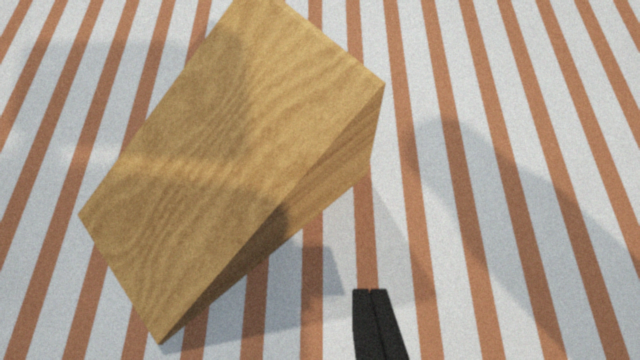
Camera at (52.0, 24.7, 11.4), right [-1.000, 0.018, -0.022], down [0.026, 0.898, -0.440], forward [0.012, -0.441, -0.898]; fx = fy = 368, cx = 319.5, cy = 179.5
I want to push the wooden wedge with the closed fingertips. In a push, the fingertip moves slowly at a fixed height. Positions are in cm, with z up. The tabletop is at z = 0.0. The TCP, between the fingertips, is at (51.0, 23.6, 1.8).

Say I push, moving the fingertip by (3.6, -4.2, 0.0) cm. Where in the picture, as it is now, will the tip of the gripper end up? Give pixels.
(236, 163)

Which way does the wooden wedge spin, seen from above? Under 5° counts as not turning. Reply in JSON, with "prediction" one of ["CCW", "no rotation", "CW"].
{"prediction": "CW"}

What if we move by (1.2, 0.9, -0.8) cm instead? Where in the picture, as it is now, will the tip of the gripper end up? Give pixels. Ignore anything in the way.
(323, 352)
